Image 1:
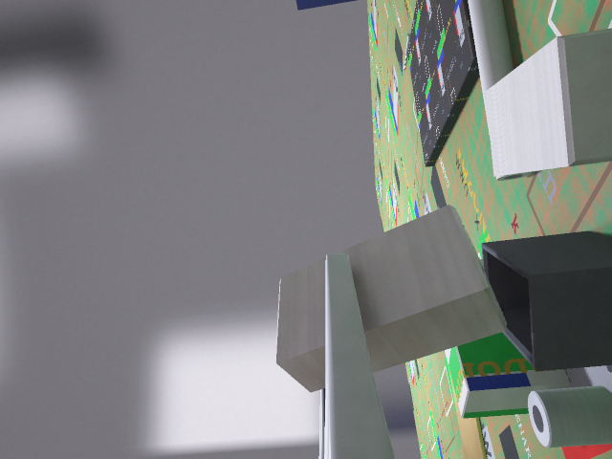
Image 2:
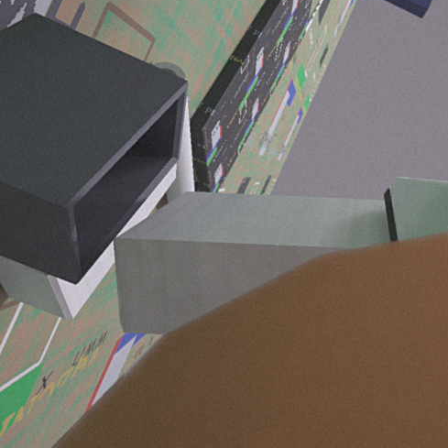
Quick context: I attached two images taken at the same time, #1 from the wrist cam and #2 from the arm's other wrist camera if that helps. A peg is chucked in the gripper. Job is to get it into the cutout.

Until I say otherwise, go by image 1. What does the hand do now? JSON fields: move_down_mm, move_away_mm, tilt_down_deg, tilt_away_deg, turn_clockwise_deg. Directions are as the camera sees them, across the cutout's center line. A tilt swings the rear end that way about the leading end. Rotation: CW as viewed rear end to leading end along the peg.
{"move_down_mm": 11.0, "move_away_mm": 10.7, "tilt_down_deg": -14, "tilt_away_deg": -17, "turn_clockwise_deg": -31}
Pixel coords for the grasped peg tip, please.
(479, 262)
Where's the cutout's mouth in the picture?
(504, 298)
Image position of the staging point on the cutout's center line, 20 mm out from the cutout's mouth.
(436, 305)
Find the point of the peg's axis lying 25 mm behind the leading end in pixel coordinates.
(397, 293)
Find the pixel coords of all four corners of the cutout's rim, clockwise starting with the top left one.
(483, 251), (526, 281), (531, 358), (488, 310)
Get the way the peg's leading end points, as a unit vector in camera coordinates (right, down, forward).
[0.86, -0.40, -0.33]
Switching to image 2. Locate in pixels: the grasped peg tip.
(153, 252)
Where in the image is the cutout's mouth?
(136, 177)
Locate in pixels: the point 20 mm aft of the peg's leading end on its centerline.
(244, 256)
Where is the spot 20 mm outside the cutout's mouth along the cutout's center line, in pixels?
(226, 215)
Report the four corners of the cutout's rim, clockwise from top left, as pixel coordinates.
(182, 95), (175, 158), (84, 269), (77, 206)
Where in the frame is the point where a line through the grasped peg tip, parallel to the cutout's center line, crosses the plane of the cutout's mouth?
(118, 237)
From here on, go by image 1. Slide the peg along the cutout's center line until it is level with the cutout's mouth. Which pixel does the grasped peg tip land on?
(510, 259)
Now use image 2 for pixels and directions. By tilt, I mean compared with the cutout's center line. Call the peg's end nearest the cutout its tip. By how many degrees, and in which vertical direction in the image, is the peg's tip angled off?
19° down
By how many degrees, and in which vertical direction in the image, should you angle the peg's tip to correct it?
19° up
